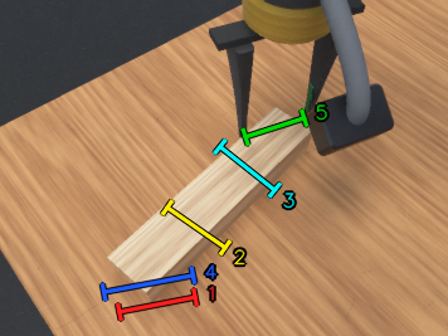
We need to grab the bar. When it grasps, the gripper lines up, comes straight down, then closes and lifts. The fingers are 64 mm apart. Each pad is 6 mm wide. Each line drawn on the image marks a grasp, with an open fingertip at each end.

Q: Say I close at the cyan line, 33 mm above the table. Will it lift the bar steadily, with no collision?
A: No
